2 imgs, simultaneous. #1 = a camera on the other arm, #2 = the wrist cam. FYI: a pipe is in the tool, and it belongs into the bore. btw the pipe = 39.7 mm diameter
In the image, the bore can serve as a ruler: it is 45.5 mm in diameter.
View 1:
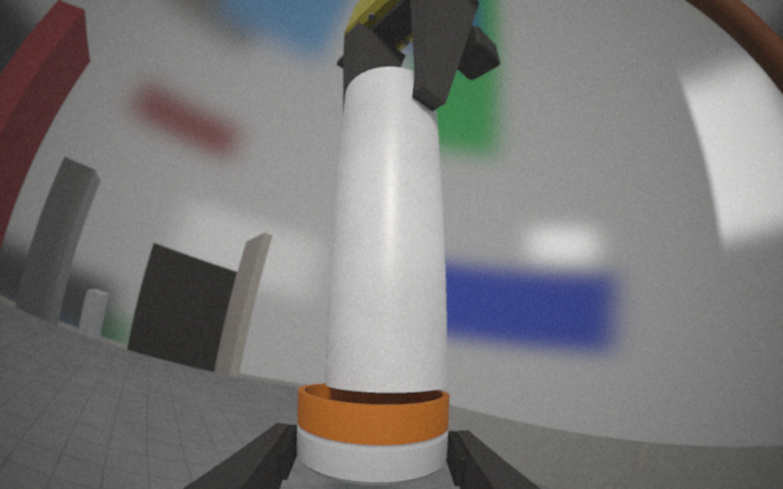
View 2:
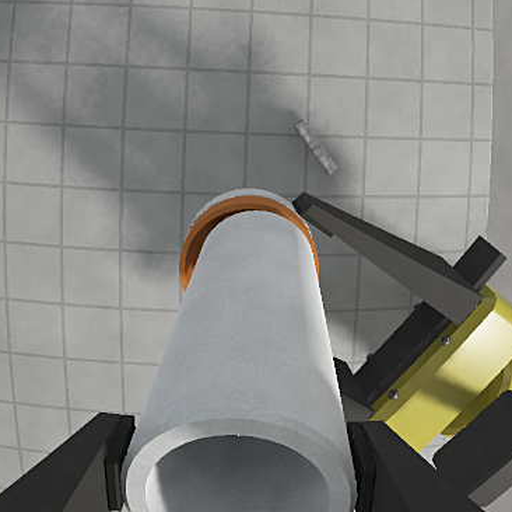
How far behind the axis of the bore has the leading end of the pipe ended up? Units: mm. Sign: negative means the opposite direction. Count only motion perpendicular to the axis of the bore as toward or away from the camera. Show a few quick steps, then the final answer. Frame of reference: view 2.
View 2: tip at [256, 265], bore at [249, 270]
View 1: tip at [386, 385], bore at [373, 392]
Let g be the gap along the axis, d the offset away from view 2's camera, and s the offset to the right in view 2
s ≈ 2.7 mm
In view 2 it looks -1.9 mm out along the axis: 0.36 g + 0.93 d - 0.02 s = -1.9
In view 1 it looks 2.4 mm out along the axis: 0.99 g - 0.09 d - 0.11 s = 2.4
Solving: g = 2.5 mm, d = -2.9 mm
So: -2.9
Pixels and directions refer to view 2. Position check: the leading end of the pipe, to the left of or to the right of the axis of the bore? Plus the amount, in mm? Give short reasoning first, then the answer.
Tip at [256, 265], bore at [249, 270]
Gap along the axis ≈ 2.5 mm
Pushed straight in, it lands at [256, 262]
Its miss has a component of 7.7 px to the right
Scale that way ≈ 2.85 px/mm
Offset = 7.7 / 2.85 = 2.7 mm
So: 2.7 mm right
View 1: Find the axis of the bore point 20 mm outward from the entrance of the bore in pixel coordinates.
[376, 333]
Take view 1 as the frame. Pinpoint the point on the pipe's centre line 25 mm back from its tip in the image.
[387, 311]
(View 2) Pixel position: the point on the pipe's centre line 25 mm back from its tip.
[254, 293]
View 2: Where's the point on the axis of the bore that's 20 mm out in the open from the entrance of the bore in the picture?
[248, 292]
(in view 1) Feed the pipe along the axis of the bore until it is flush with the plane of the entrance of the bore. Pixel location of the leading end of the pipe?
[385, 392]
